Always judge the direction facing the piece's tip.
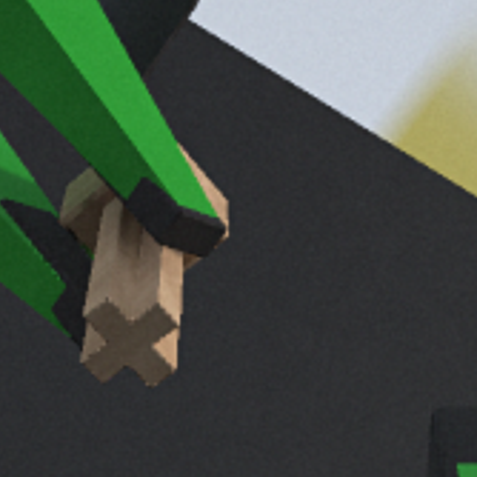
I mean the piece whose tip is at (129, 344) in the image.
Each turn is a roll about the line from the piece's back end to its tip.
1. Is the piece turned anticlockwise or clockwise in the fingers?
clockwise
